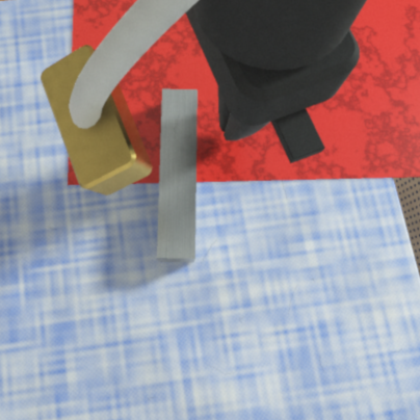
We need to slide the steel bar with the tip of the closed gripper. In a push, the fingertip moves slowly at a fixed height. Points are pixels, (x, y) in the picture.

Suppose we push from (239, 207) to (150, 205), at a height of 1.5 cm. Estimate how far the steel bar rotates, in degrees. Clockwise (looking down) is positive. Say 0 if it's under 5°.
36
